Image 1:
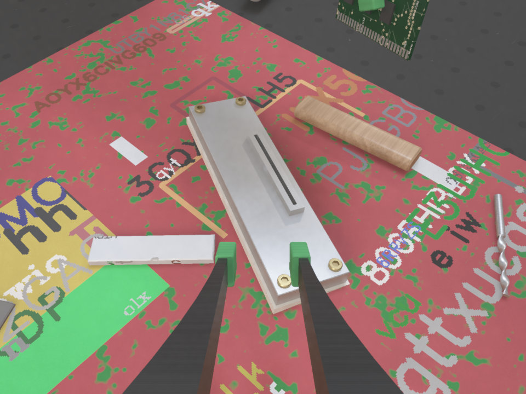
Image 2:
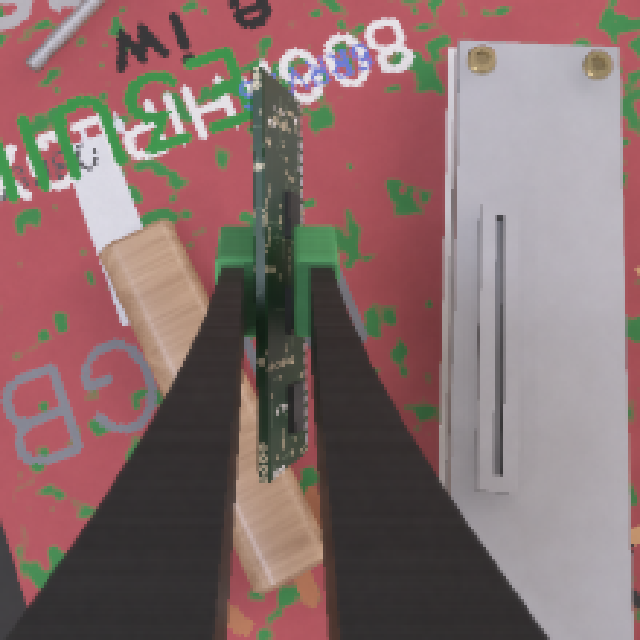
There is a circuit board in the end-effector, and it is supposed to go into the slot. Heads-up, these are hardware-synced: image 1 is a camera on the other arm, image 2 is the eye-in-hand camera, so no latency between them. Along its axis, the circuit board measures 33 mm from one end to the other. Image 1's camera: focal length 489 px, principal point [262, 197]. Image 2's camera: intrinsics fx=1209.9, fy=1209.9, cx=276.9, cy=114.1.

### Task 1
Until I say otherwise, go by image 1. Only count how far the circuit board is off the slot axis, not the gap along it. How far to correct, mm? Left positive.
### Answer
33.3 mm
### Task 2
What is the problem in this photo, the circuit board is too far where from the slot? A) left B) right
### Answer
B
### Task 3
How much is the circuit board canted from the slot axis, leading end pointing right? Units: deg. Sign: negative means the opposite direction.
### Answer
-0.1
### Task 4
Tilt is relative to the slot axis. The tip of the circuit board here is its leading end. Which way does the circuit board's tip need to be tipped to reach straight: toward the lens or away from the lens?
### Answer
Away from the lens, by 13.2°.
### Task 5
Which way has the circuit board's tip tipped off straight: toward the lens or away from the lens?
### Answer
Toward the lens, by 13.2°.
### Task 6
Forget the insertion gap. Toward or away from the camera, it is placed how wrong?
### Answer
Too far away from the camera
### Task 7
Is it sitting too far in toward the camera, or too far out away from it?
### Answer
Too far out away from it
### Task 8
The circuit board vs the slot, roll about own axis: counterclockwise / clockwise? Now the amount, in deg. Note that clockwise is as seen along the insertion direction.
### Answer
3.7° counterclockwise
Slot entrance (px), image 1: [274, 167]
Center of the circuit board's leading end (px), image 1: [369, 37]
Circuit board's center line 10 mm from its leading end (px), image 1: [375, 16]
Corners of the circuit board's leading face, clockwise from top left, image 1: [336, 18], [338, 18], [408, 60], [406, 60]
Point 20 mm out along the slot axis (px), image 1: [278, 140]
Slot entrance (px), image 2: [499, 341]
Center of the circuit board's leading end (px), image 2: [300, 272]
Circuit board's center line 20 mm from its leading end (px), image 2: [277, 270]
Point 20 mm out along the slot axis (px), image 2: [512, 327]
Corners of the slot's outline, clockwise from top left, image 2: [495, 216], [505, 216], [503, 475], [493, 474]
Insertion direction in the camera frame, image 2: [0.04, 0.32, 0.95]
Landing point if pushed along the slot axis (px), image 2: [308, 336]
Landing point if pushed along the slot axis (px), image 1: [338, 150]
